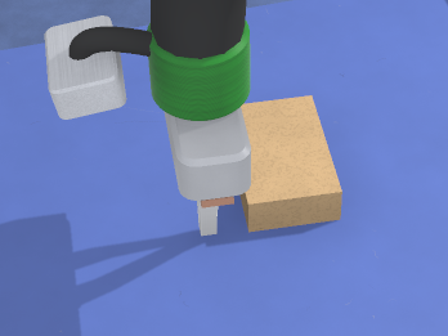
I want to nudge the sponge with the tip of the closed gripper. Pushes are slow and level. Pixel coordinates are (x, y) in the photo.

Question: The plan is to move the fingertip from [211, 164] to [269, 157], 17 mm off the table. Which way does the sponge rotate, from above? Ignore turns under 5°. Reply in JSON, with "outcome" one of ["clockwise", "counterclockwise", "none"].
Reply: {"outcome": "none"}
